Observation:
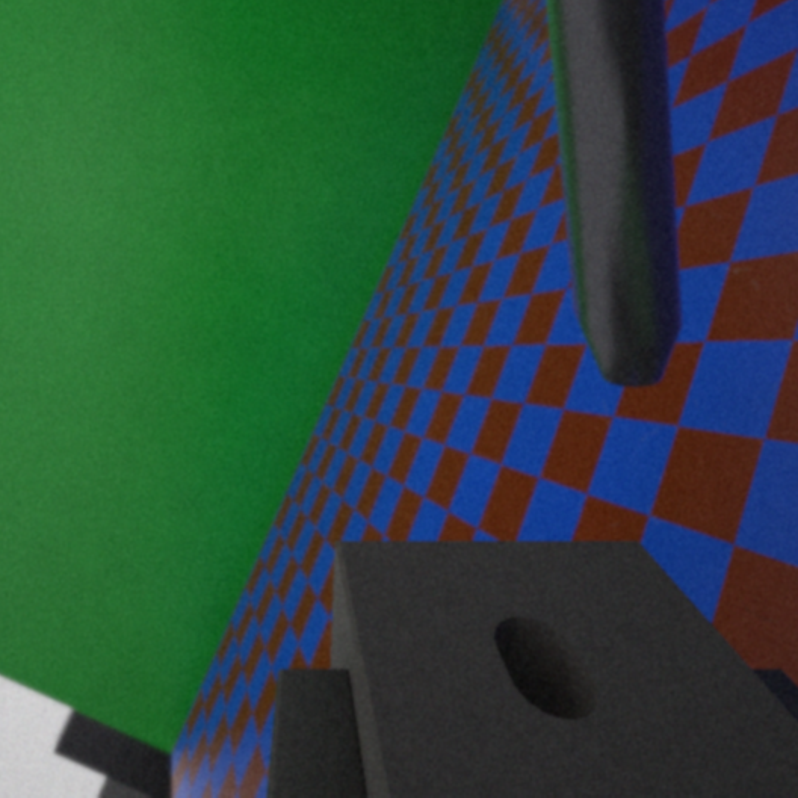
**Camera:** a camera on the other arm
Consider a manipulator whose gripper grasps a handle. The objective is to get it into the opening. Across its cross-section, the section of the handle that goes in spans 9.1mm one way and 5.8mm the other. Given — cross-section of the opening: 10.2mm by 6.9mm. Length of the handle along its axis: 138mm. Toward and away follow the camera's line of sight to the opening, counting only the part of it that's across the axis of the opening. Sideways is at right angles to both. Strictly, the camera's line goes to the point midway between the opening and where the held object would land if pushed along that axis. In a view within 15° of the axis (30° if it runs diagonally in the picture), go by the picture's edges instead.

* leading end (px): (627, 370)
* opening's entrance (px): (543, 663)
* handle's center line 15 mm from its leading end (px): (612, 152)
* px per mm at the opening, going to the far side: 8.7
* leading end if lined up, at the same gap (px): (584, 344)
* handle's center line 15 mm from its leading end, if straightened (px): (660, 149)
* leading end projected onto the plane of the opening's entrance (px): (576, 717)

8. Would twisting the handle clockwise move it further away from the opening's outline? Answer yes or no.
Yes

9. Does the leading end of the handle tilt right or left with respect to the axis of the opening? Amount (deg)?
10 deg right

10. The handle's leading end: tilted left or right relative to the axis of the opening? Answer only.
right

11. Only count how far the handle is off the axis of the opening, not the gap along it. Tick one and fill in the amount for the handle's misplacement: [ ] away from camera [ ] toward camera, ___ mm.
Toward camera, 4 mm

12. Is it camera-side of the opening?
Yes.
